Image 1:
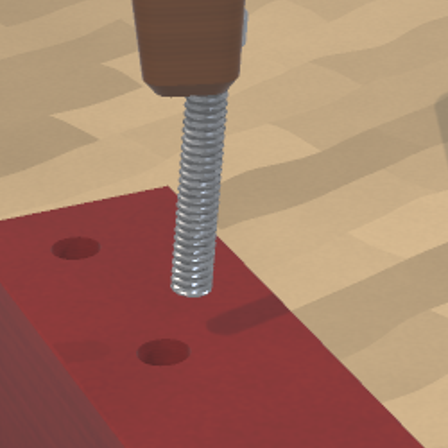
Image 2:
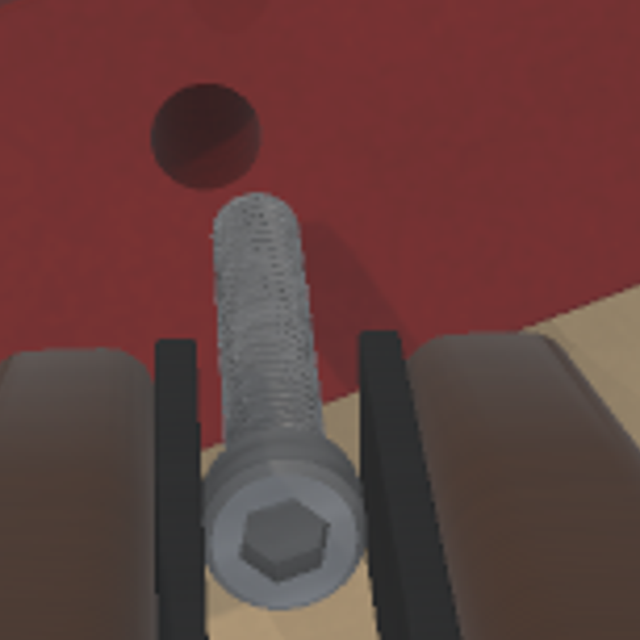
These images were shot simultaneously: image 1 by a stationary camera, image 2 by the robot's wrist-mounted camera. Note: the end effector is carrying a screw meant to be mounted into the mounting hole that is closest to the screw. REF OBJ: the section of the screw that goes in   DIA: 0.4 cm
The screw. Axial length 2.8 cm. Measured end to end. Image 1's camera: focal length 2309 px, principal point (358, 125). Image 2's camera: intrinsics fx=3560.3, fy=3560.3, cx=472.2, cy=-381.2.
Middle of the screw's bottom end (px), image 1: (191, 288)
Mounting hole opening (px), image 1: (163, 352)
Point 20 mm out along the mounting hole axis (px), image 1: (155, 157)
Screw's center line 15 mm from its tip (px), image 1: (203, 141)
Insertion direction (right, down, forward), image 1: [0.00, 0.91, 0.41]
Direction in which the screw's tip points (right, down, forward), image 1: [-0.10, 0.92, 0.39]
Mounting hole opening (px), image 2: (205, 136)
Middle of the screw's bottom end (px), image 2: (255, 231)
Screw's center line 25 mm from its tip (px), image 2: (280, 502)
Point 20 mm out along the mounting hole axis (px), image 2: (213, 278)
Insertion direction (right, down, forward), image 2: [-0.09, -0.14, 0.99]
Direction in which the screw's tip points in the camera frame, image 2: [-0.10, -0.24, 0.96]
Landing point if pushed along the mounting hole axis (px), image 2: (252, 194)
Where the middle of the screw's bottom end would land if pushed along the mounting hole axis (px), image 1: (192, 339)
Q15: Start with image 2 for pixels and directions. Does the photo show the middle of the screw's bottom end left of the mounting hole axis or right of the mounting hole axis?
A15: Right
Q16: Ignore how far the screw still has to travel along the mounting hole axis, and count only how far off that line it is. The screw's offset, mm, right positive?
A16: 2 mm
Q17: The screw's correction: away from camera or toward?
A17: Toward the camera.
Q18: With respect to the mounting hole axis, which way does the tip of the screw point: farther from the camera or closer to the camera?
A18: Closer
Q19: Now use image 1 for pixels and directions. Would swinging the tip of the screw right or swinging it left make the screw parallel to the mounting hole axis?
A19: Right
